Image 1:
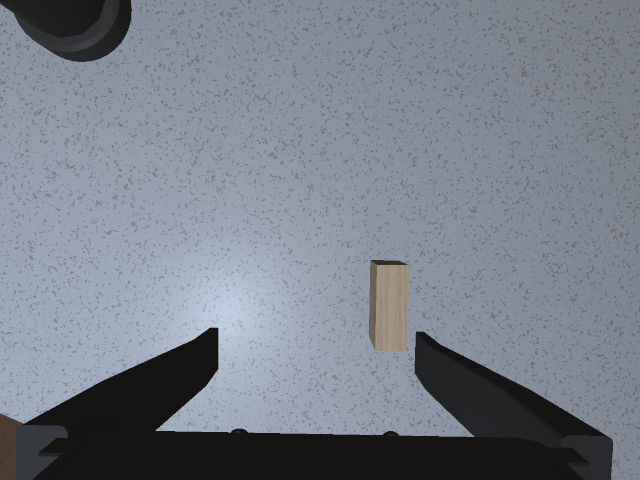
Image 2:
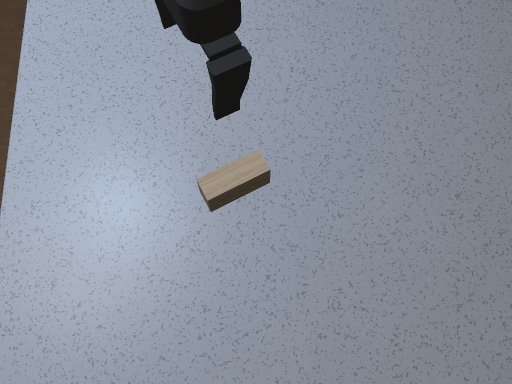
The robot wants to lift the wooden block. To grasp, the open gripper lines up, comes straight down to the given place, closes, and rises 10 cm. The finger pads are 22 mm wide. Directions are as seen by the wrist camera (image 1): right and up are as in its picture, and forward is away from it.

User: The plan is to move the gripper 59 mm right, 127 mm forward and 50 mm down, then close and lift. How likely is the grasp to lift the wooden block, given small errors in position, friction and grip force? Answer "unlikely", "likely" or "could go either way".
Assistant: unlikely
